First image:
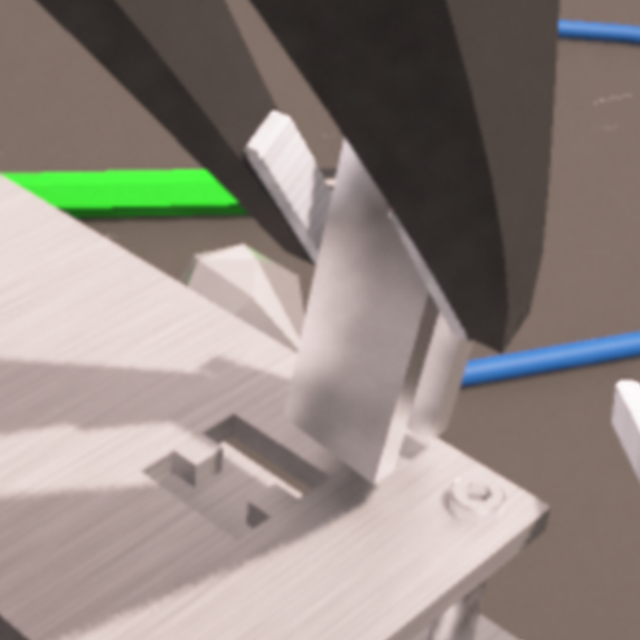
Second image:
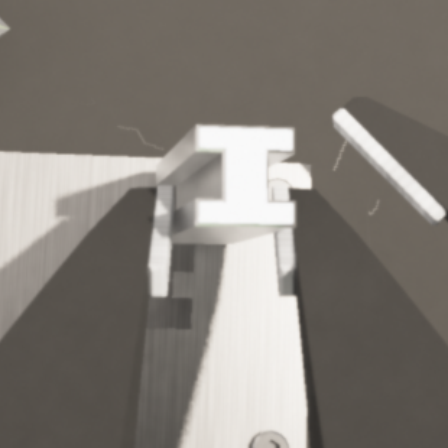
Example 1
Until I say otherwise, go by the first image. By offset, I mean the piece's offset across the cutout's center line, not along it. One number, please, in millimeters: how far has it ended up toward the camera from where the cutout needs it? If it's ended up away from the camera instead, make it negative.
-5.7 mm

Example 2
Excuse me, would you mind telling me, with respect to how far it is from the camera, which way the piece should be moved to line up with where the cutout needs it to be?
Nearer the camera

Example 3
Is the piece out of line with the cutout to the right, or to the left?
right

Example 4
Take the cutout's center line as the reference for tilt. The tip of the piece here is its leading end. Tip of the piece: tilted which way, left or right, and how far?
6° to the left

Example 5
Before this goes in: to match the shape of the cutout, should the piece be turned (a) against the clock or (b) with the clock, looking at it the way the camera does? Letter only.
b

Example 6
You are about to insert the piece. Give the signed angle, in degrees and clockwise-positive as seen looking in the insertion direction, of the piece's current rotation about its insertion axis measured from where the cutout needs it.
-2°

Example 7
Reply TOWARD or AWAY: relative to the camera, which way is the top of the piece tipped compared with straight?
TOWARD

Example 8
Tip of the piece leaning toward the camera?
No
